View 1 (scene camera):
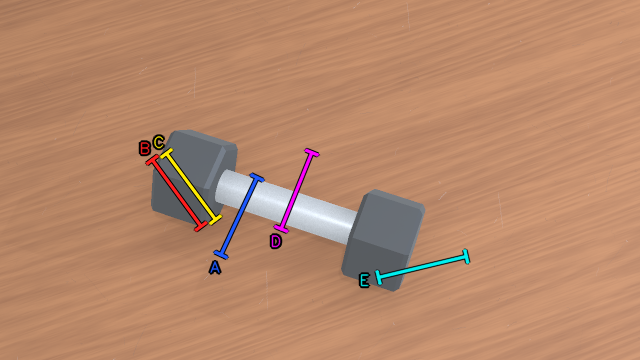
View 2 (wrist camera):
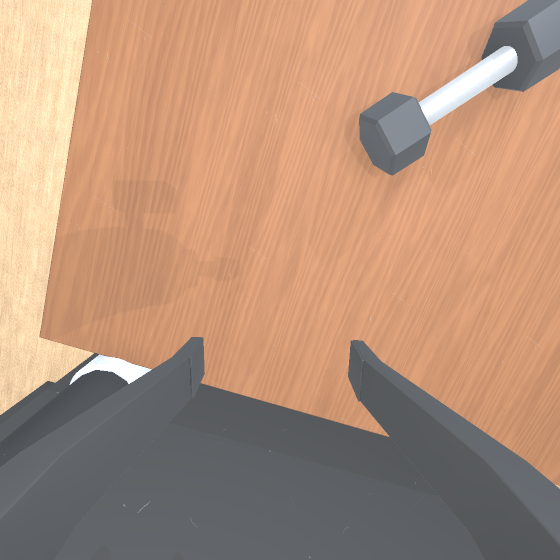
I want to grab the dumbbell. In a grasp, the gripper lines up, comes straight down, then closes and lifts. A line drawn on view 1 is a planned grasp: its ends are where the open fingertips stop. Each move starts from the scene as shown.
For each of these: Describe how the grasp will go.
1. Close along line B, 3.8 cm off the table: It slips out of the fingers as they lift.
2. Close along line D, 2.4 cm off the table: It's held firmly, and lifts cleanly.
